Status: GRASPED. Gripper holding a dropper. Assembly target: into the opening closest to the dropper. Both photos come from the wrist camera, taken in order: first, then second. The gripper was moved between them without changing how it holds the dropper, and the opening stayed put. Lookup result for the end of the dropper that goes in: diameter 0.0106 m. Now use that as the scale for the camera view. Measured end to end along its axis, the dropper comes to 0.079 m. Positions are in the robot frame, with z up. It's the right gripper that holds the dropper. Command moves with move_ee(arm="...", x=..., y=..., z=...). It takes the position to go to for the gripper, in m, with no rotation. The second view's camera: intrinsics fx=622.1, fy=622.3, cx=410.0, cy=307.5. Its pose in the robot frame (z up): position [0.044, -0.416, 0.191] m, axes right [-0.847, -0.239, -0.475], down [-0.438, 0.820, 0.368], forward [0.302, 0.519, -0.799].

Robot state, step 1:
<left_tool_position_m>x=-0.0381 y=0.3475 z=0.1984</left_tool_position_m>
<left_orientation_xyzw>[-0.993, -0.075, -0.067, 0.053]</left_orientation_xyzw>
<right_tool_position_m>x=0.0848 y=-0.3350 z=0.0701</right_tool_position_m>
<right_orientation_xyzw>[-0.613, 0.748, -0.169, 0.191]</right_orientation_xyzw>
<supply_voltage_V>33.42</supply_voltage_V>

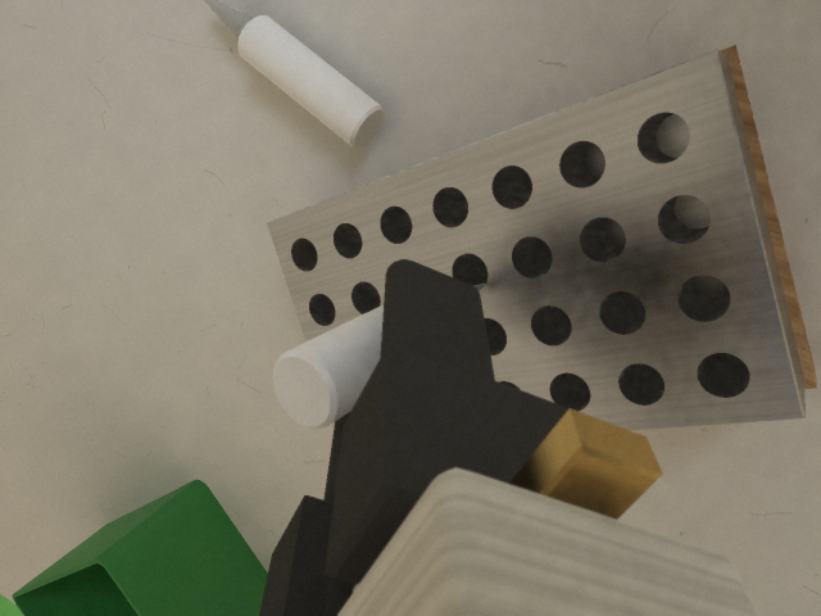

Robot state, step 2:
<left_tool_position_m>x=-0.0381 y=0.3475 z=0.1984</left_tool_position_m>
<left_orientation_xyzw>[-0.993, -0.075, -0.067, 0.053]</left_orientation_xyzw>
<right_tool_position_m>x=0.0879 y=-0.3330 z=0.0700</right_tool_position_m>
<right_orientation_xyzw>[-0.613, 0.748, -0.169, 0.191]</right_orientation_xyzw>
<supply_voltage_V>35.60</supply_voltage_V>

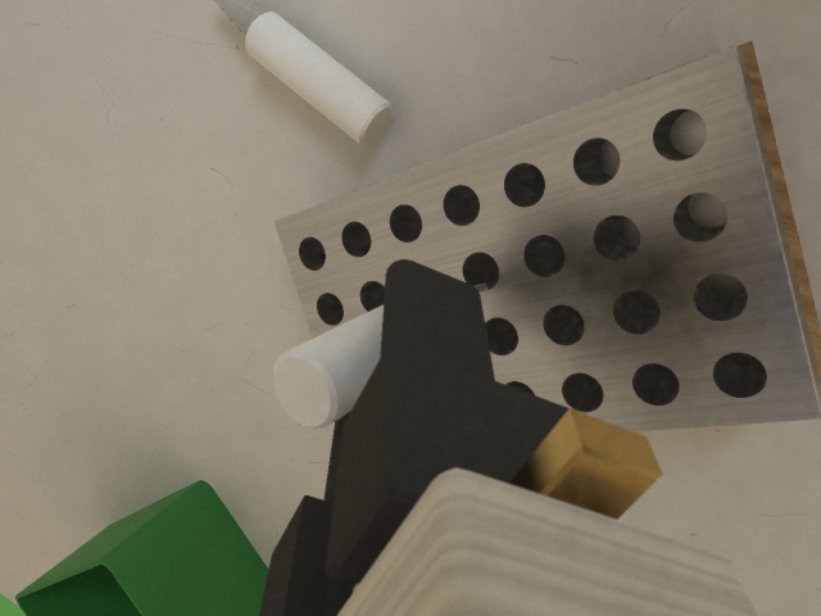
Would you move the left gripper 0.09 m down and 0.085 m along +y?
move_ee(arm="left", x=-0.0381, y=0.4325, z=0.1084)

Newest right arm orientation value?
[-0.613, 0.748, -0.169, 0.191]
